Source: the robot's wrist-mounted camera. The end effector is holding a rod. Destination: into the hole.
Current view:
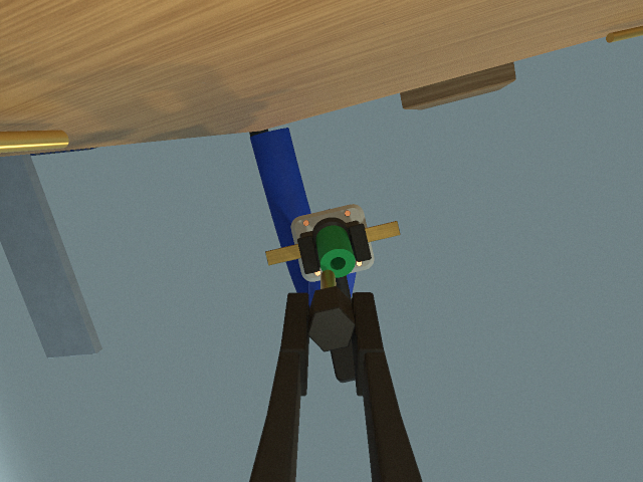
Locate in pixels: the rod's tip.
(327, 276)
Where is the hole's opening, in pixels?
(337, 263)
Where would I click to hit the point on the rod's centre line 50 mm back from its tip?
(330, 308)
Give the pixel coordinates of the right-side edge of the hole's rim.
(345, 261)
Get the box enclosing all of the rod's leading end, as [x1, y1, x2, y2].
[320, 269, 335, 283]
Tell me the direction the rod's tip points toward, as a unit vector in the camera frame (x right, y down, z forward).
[0.00, -0.17, 0.99]
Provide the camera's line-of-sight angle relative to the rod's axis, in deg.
14°
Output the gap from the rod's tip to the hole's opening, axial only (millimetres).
5 mm
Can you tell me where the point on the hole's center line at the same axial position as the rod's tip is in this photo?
(339, 268)
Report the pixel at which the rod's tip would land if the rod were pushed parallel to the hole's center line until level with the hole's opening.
(326, 271)
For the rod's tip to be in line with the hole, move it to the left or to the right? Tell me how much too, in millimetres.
right, 6 mm
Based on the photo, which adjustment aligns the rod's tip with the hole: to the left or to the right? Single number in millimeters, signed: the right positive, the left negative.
6
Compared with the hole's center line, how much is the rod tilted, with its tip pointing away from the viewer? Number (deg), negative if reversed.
24
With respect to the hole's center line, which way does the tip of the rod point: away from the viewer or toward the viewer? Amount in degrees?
away, 24°
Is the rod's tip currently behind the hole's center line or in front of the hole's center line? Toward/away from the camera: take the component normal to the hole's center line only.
behind
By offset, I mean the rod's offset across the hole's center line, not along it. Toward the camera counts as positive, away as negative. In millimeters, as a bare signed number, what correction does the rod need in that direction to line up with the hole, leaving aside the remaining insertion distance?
3
